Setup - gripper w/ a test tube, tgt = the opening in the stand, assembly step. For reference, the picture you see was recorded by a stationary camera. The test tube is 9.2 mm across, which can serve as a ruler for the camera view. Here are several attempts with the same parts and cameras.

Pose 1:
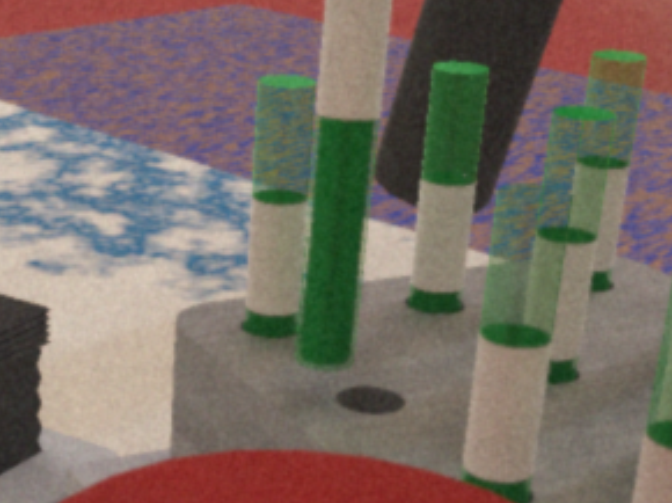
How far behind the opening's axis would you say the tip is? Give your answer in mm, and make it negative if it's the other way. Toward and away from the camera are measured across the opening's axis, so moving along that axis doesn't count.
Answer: 2.7
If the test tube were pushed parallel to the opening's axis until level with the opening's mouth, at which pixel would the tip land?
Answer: (321, 389)

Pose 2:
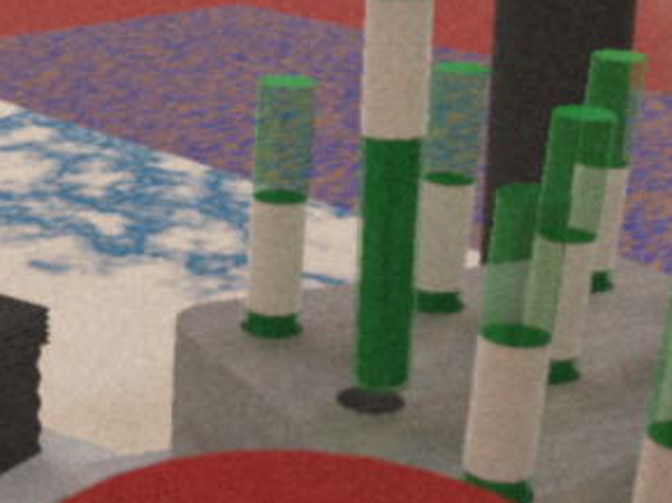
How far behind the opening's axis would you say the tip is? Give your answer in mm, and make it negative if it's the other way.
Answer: -0.5
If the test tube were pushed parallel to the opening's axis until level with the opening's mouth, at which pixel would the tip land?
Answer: (379, 402)

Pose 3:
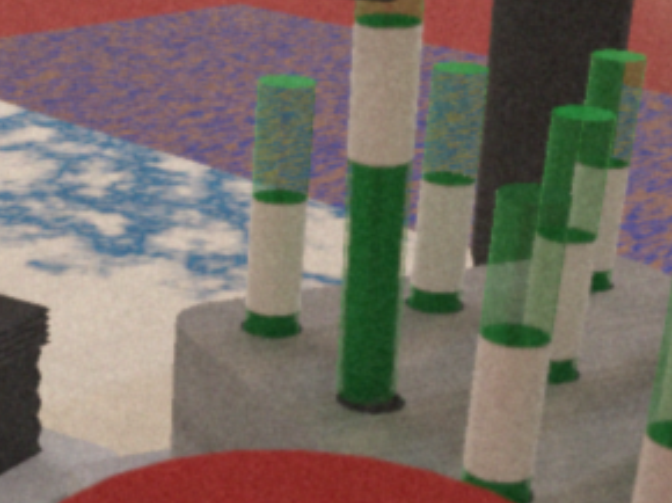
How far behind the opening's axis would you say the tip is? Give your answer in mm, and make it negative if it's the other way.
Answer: 1.8
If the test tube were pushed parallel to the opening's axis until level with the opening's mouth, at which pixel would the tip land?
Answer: (365, 394)

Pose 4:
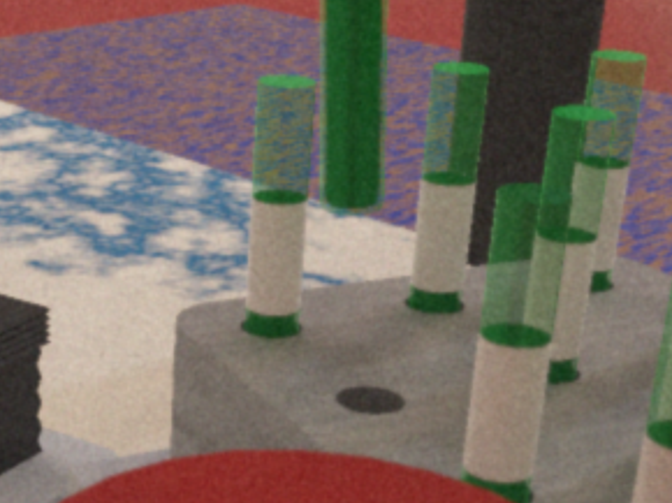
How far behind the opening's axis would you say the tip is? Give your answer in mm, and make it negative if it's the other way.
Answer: 0.4
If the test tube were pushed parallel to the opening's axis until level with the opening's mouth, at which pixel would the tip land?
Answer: (336, 396)

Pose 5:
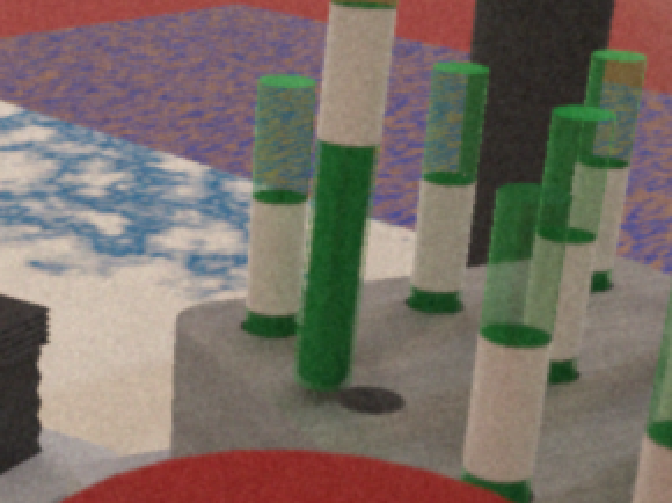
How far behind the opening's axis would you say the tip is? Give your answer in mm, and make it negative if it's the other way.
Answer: 3.3
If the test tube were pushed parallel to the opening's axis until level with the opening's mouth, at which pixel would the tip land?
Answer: (321, 387)

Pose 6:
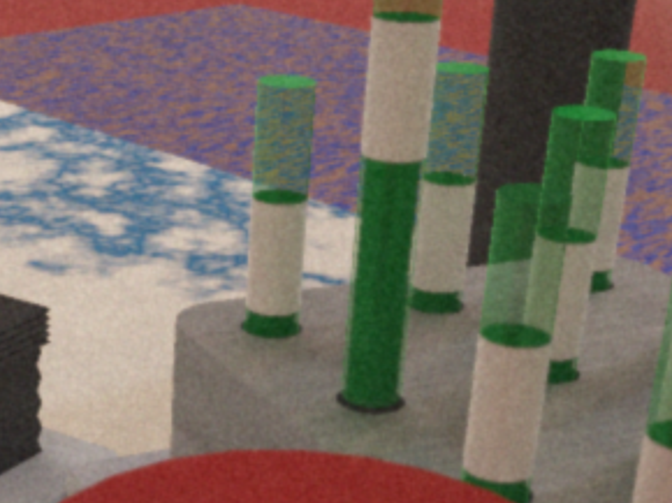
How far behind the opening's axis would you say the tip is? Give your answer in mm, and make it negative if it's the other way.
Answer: 0.0
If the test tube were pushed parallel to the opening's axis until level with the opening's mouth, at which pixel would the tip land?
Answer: (370, 400)
